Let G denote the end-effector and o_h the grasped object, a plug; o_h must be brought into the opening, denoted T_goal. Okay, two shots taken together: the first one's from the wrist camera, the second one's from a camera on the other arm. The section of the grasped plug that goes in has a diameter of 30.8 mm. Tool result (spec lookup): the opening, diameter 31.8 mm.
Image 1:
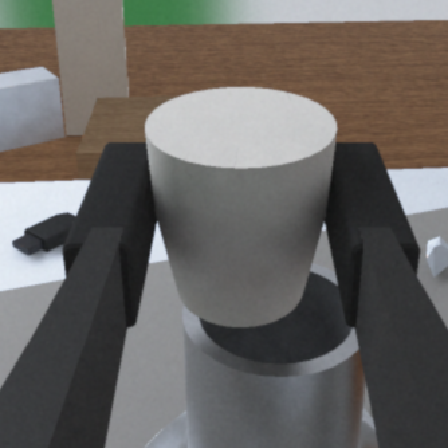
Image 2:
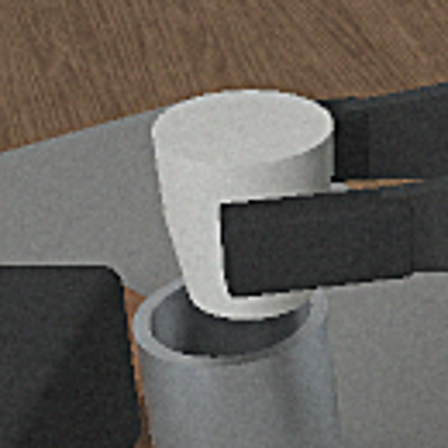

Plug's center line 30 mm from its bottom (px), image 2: (244, 146)
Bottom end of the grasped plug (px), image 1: (240, 283)
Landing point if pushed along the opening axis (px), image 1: (240, 323)
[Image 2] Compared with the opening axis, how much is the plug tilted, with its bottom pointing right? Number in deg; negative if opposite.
-3
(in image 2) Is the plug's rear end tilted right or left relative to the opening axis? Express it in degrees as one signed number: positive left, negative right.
-3
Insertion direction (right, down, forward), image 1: [0.00, 0.93, 0.37]
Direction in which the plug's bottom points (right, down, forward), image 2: [-0.04, 0.88, 0.47]
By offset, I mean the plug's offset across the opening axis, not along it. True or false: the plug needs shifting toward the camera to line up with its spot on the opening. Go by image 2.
False
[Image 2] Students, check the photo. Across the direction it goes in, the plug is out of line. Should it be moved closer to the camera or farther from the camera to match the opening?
Farther
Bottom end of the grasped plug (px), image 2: (253, 286)
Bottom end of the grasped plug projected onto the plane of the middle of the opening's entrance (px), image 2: (258, 327)
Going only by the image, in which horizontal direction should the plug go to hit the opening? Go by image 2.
Leftward
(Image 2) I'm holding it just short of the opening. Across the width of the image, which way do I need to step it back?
To the left.
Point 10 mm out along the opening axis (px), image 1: (276, 267)
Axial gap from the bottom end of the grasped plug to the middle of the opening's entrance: 9.5 mm
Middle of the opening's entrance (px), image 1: (276, 309)
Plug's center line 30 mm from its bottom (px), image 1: (240, 143)
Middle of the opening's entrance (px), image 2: (230, 313)
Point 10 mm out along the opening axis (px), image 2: (224, 270)
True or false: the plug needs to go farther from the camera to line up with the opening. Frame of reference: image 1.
True
